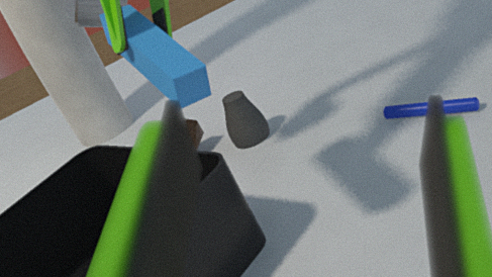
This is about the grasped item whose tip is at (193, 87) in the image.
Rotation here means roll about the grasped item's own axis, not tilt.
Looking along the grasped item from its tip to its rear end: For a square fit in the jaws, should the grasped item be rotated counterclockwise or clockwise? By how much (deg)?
clockwise, 22°
